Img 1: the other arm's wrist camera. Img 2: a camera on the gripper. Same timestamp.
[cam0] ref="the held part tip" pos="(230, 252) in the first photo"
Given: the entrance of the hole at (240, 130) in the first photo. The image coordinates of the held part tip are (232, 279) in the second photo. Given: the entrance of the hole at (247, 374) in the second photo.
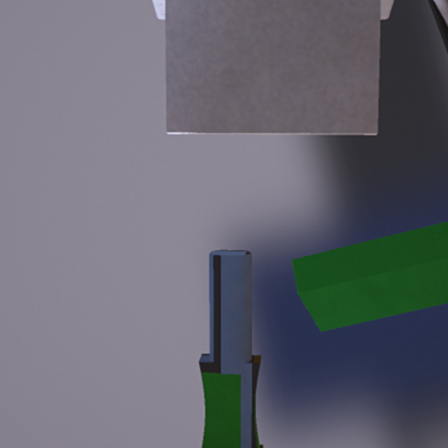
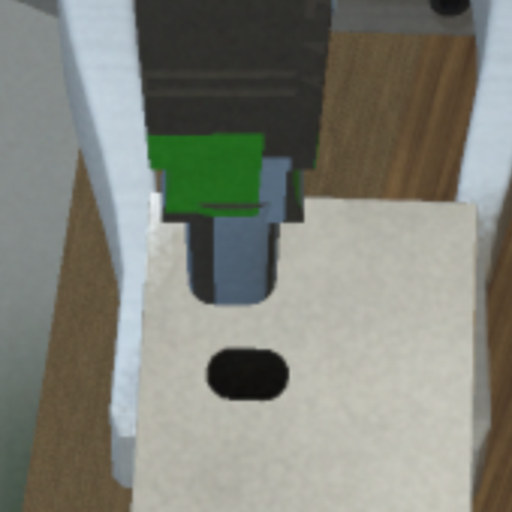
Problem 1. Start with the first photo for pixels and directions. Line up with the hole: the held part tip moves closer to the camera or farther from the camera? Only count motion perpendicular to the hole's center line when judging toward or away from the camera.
farther

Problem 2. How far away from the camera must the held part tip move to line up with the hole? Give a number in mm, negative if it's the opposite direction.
1.5

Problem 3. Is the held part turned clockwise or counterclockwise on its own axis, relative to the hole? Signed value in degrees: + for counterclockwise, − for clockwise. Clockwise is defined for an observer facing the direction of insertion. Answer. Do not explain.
2.1

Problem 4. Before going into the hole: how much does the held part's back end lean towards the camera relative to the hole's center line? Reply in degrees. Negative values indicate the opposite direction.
0.0
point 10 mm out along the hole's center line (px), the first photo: (240, 198)
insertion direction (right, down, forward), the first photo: [0.00, -0.99, -0.12]
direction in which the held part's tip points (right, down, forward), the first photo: [0.00, -0.99, -0.12]
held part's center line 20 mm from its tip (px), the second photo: (232, 172)
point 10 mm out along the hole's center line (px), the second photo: (248, 335)
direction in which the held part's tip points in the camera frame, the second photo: [0.05, 0.21, 0.98]
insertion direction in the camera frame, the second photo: [0.05, 0.21, 0.98]
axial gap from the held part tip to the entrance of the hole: 17.7 mm
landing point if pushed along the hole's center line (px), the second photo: (231, 354)
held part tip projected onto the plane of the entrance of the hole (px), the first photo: (230, 130)

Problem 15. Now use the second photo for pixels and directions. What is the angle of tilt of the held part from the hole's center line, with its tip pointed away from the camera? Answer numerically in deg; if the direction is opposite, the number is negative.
0.0
